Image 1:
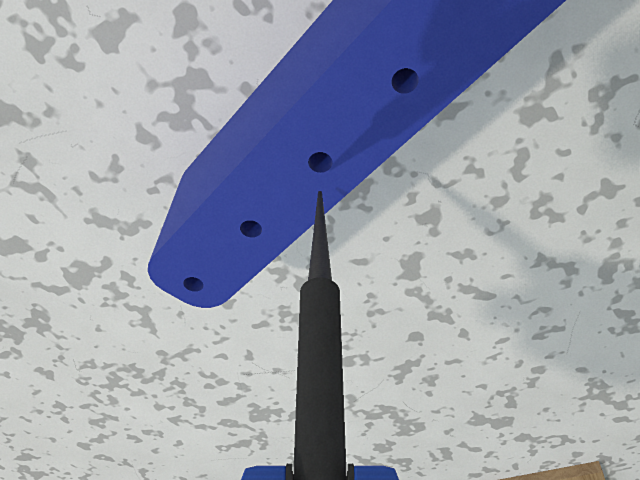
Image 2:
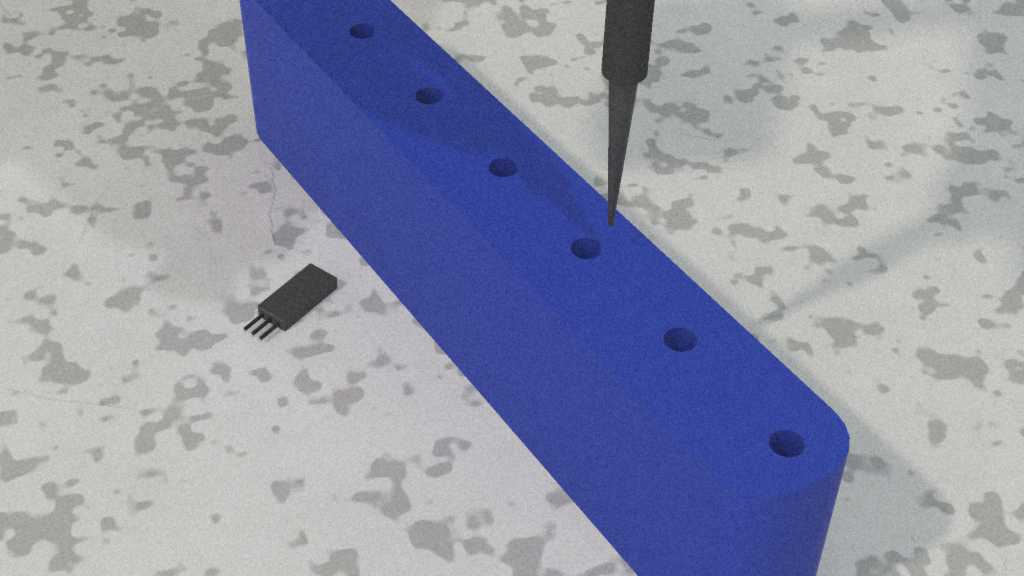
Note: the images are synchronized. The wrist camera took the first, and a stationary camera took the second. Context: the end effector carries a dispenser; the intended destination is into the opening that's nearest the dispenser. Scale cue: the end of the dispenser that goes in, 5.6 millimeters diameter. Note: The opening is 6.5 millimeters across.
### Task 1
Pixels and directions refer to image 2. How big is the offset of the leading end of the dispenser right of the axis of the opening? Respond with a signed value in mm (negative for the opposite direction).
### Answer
5

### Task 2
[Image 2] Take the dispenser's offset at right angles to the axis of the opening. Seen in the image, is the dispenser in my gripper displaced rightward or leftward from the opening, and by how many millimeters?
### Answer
Rightward, 5 mm

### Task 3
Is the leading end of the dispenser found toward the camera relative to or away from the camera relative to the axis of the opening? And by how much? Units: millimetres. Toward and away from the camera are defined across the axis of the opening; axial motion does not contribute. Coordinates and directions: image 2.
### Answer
toward, 1 mm

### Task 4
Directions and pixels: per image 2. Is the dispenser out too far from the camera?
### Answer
No

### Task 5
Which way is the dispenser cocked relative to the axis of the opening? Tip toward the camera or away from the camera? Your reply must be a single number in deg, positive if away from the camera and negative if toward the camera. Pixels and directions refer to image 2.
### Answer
-2
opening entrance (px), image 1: (320,162)
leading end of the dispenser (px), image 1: (320,192)
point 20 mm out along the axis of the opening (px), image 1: (317,207)
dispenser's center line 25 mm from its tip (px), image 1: (320,256)
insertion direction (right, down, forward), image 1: [0.03, -0.64, 0.77]
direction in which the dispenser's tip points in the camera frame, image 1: [0.00, -0.64, 0.76]
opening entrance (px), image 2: (586,248)
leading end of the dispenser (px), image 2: (610,224)
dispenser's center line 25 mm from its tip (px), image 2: (619,122)
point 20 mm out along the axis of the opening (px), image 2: (591,172)
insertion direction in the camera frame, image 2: [-0.01, 0.72, 0.69]
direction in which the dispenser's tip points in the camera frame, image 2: [-0.02, 0.74, 0.67]
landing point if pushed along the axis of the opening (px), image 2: (608,252)
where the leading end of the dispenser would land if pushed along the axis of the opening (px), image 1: (320,176)

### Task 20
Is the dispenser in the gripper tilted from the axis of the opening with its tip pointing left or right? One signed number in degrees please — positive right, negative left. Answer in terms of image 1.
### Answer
-2

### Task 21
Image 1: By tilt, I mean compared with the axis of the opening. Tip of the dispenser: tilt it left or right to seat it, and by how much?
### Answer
Right by 2°

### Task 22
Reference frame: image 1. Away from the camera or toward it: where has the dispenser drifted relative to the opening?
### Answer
Away from it
